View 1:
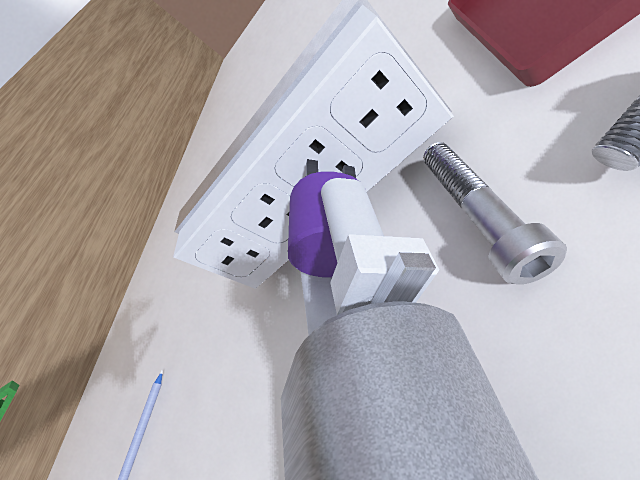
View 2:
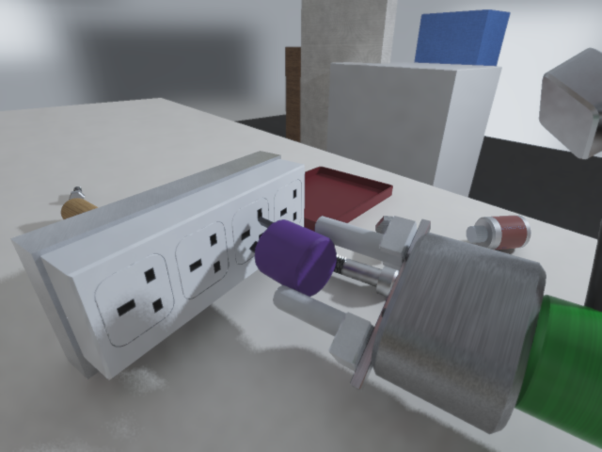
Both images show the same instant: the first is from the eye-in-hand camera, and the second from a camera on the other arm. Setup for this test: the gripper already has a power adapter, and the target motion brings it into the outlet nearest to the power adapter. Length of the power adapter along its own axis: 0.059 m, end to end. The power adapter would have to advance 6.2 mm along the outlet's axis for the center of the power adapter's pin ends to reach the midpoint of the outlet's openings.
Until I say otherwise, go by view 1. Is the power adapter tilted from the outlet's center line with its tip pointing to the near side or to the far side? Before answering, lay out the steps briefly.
If it were straight, the power adapter would be seen about 35° from end-on
It's seen about 40° from end-on
Its back end leans 40 - 35 = 5° to the far side, so its tip points to the near side
=> Near side

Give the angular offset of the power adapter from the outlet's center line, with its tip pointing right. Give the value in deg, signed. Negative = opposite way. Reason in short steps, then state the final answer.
Tip at (326, 177)
50 mm back along its center line: (330, 242)
If it were straight, that would be at (342, 234)
The difference has a component of 13.0 px left
At about 1.99 px/mm, that's 13.0 / 1.99 = 6.5 mm
Its back end leans asin(6.5 / 50) = 7° that way, so its tip points right
=> 7

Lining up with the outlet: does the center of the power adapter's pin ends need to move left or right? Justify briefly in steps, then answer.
Tip at (326, 177), outlet at (319, 168)
Gap along the axis ≈ 6.2 mm
Pushed straight in, it lands at (324, 171)
Its miss has a component of 4.1 px right
Scale that way ≈ 1.62 px/mm
Offset = 4.1 / 1.62 = 2.5 mm
=> Left

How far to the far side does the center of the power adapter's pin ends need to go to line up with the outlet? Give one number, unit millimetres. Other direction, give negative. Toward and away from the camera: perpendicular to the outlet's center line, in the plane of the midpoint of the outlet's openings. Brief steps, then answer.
View 1: tip at (326, 177), outlet at (319, 168)
View 2: tip at (259, 238), outlet at (252, 231)
Let g be the gap along the axis, d the offset away from view 1's camera, and s the offset to the right in view 1
s ≈ 2.5 mm
In view 1 it looks 6.4 mm out along the axis: 0.55 g + 0.83 d - 0.01 s = 6.4
In view 2 it looks 6.6 mm out along the axis: 0.8 g + 0.04 d + 0.6 s = 6.6
Solving: g = 6.2 mm, d = 3.6 mm
=> -3.6

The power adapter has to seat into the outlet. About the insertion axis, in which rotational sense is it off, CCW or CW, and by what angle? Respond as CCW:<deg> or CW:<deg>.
CCW:31
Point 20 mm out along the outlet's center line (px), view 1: (324, 187)
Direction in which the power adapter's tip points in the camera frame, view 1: [-0.03, -0.78, 0.62]
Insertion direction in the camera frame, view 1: [-0.14, -0.71, 0.69]
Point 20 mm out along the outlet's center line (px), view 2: (273, 238)
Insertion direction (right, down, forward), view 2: [-0.83, -0.27, 0.50]
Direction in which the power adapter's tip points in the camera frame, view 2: [-0.73, -0.32, 0.60]
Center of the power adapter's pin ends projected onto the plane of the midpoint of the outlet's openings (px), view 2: (252, 235)

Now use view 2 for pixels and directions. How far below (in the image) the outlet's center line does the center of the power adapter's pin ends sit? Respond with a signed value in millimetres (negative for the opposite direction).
3.4

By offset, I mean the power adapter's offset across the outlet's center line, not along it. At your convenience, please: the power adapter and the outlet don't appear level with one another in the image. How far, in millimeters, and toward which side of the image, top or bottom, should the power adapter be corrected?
Toward the top, 3.4 mm
